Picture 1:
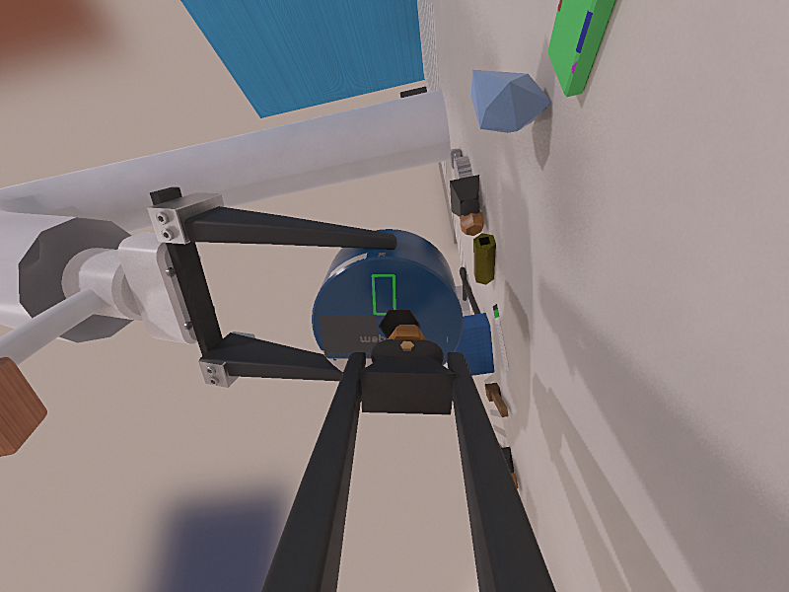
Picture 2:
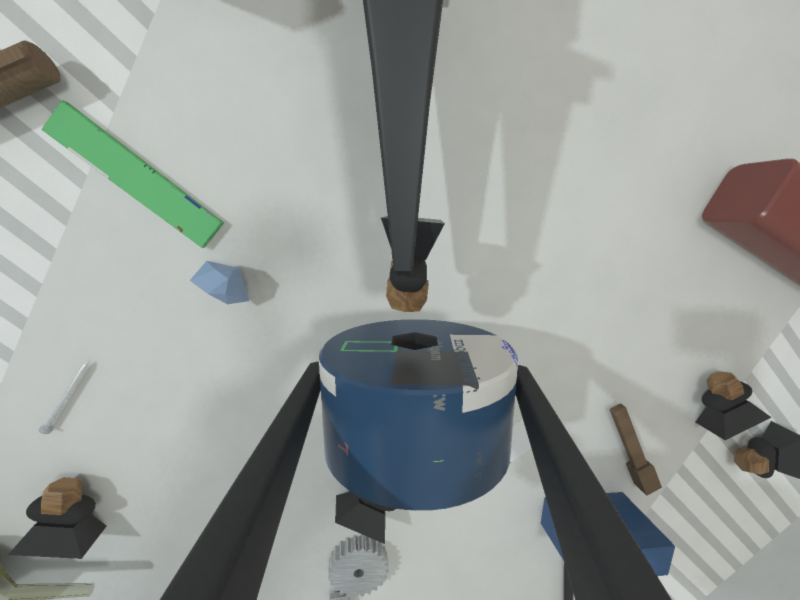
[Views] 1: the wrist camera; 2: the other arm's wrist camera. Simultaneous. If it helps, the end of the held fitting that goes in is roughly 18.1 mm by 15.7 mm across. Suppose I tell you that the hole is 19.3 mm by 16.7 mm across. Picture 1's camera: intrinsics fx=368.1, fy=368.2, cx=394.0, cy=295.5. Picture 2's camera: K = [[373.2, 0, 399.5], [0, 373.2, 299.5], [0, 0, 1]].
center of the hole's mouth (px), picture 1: (399, 326)
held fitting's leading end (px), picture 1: (407, 334)
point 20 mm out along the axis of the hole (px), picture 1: (399, 351)
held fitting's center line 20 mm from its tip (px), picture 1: (406, 366)
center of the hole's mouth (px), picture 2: (414, 340)
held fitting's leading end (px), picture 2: (405, 307)
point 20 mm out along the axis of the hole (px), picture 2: (415, 290)
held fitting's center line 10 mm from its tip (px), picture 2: (408, 283)
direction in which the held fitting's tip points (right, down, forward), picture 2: [-0.09, 0.96, 0.25]
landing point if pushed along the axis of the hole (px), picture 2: (405, 337)
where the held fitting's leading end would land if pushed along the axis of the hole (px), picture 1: (407, 319)
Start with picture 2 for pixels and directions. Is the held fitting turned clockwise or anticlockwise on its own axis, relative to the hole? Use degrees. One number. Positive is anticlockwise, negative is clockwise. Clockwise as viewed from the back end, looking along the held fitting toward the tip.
-1
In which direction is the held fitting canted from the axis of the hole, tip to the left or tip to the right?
left
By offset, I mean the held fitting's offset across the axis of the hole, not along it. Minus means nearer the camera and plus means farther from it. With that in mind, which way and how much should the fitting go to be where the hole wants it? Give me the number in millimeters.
-3.6 mm
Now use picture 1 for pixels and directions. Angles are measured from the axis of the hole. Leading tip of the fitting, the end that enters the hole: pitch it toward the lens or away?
Away
